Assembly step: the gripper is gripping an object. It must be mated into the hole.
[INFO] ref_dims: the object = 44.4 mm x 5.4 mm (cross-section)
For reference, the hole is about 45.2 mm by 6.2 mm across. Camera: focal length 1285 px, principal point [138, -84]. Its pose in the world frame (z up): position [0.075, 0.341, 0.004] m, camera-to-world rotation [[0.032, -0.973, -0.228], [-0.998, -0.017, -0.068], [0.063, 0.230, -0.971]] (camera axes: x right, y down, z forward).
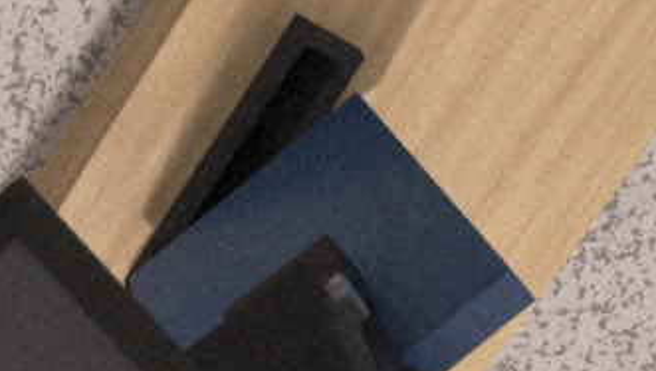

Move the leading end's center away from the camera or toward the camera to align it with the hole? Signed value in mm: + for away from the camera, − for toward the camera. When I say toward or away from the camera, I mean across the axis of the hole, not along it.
-2
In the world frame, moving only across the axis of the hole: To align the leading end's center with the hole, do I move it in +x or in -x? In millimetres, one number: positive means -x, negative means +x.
-2
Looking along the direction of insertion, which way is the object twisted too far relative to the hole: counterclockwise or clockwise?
clockwise
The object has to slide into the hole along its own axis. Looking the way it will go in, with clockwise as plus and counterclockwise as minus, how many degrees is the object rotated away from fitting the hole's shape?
+20°
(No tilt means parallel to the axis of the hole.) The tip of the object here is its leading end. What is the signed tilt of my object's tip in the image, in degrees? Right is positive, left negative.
-4°
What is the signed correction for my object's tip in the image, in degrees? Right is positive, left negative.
4°
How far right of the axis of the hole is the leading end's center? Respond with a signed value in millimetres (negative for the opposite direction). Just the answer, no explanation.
0
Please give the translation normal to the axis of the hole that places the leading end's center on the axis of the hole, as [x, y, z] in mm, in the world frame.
[2.2, 1.2, 0.0]
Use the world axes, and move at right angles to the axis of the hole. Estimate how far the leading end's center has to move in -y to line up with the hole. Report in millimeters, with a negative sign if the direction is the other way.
-1
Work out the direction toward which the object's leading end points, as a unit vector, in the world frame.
[-0.02, 0.07, -1.00]
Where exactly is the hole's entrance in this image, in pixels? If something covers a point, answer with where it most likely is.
[243, 177]
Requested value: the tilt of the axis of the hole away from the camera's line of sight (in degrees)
26°
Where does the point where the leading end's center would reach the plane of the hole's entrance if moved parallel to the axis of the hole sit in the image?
[251, 191]
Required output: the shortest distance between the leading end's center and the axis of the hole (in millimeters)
3 mm
